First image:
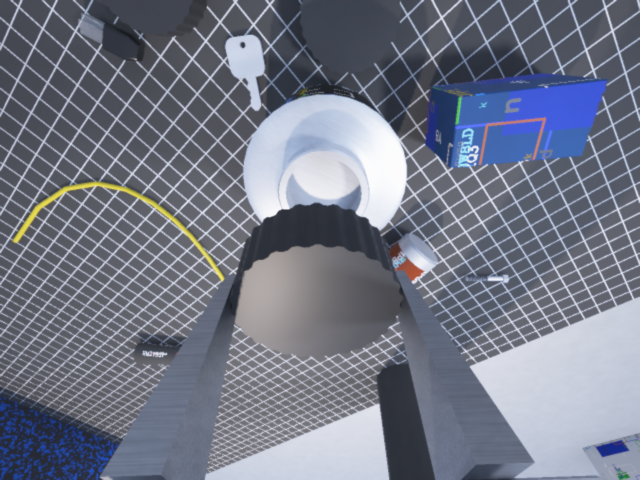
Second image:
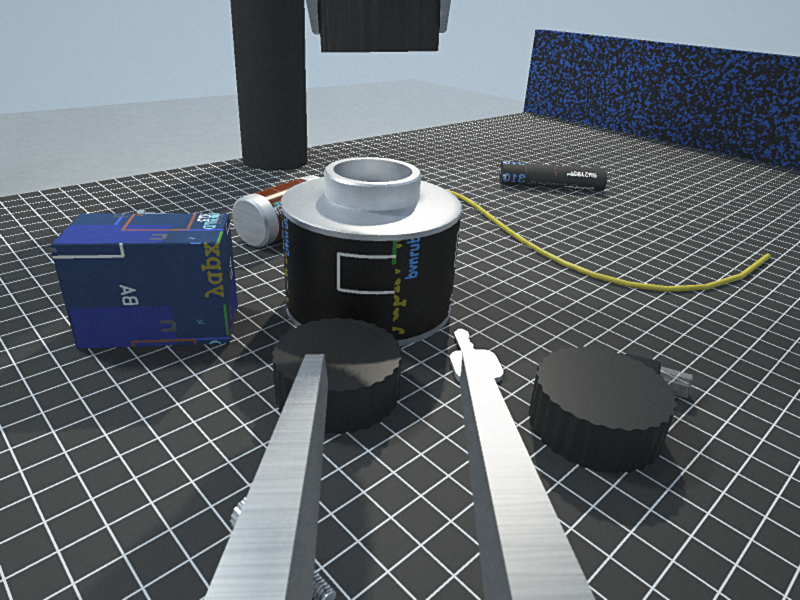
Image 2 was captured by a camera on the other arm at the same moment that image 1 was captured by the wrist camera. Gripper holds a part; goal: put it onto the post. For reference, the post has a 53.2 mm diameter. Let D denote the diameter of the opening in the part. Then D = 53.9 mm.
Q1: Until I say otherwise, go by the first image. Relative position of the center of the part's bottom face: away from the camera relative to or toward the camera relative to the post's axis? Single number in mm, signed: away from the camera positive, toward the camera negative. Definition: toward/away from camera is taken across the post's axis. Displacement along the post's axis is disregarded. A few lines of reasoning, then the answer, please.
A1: The first image: leading end at [315, 265], post at [323, 195]
The second image: leading end at [380, 51], post at [373, 169]
Let g be the gap along the axis, d the offset away from the first image's camera, and s the offset to the right in the first image
s ≈ -1.5 mm
In the first image it looks 28.3 mm out along the axis: 0.4 g + 0.92 d + 0.01 s = 28.3
In the second image it looks 58.6 mm out along the axis: 0.96 g + 0.28 d + 0.02 s = 58.6
Solving: g = 59.7 mm, d = 4.8 mm
Answer: 4.8

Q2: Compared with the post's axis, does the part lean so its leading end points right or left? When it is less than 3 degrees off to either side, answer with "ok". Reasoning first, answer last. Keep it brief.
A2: Leading end at [315, 265]
20 mm back along its center line: [316, 303]
If it were straight, that would be at [313, 299]
The difference has a component of 3.7 px right
At about 2.82 px/mm, that's 3.7 / 2.82 = 1.3 mm
Its back end leans asin(1.3 / 20) = 4° that way, so its leading end points left
Answer: left

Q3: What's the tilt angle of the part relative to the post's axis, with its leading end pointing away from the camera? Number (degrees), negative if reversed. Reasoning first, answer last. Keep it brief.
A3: Leading end at [315, 265]
20 mm back along its center line: [316, 303]
If it were straight, that would be at [313, 299]
The difference has a component of 4.0 px away from the camera
At about 2.07 px/mm, that's 4.0 / 2.07 = 1.9 mm
Its back end leans asin(1.9 / 20) = 5° that way, so its leading end points toward the camera
Answer: -5
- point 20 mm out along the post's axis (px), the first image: [322, 211]
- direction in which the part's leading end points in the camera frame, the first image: [-0.03, -0.61, 0.79]
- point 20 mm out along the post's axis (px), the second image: [374, 133]
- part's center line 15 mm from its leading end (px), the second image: [379, 19]
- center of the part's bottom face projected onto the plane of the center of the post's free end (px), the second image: [376, 167]
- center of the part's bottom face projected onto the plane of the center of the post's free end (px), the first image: [320, 203]
